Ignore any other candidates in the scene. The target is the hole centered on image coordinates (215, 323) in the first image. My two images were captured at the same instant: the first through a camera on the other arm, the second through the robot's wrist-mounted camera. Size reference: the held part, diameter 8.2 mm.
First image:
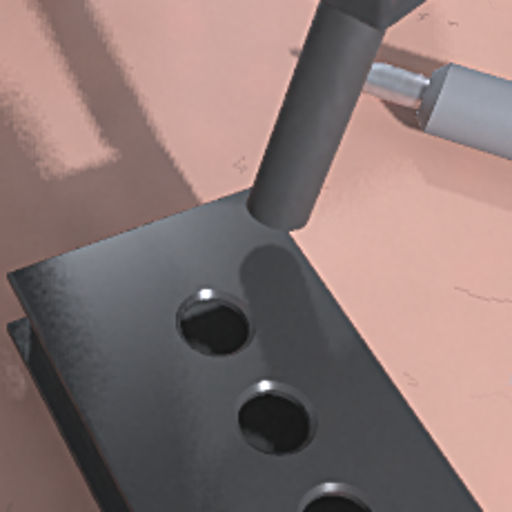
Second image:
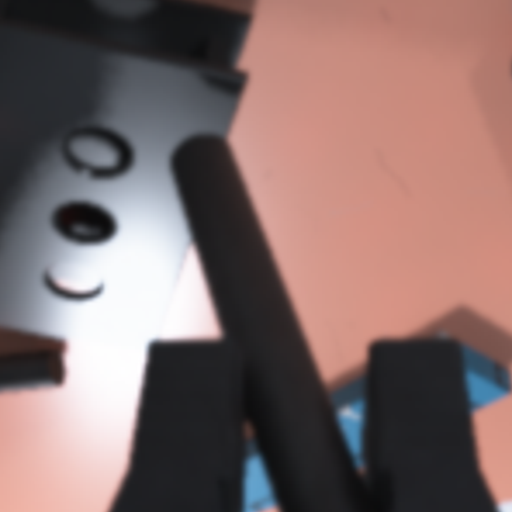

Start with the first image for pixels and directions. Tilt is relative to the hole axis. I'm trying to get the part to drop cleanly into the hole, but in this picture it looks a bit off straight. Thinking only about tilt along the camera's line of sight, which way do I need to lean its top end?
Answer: Toward the camera
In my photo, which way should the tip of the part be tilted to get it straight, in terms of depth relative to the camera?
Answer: Away from the camera
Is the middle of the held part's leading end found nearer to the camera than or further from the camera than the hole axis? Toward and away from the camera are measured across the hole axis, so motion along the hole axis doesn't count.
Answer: Further
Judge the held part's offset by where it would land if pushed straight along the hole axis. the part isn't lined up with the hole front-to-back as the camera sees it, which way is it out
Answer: back, away from the camera
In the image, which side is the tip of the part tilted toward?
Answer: Left
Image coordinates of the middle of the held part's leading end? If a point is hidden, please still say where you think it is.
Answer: [277, 211]
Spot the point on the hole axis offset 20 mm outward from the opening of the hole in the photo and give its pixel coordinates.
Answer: [242, 225]
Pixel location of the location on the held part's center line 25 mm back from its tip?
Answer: [345, 35]
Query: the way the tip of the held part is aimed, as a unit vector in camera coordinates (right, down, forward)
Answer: [-0.16, 0.72, 0.67]
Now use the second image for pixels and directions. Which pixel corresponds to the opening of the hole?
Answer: [98, 153]
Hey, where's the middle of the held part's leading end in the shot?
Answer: [201, 159]
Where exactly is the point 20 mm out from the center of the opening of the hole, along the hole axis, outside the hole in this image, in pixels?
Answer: [73, 270]
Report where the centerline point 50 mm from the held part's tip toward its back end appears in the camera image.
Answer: [323, 505]
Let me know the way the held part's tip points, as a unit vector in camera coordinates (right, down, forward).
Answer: [-0.29, -0.68, 0.67]
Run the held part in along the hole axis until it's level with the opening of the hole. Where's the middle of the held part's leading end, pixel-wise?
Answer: [204, 127]
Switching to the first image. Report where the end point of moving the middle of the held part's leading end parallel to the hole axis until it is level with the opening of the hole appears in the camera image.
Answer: [268, 239]
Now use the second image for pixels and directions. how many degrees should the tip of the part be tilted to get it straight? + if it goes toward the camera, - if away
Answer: +10°
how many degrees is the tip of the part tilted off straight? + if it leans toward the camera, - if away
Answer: -10°
